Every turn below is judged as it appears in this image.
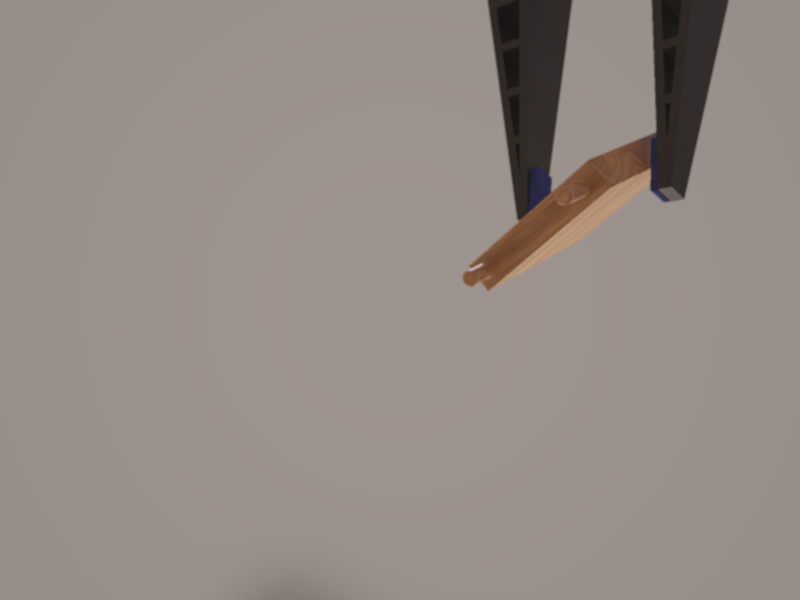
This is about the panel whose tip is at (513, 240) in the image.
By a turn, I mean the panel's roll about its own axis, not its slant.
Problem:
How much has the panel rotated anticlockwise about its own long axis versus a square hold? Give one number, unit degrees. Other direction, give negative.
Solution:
26

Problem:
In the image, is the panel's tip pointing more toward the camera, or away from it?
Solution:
toward

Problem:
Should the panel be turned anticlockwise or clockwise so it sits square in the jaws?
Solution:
clockwise
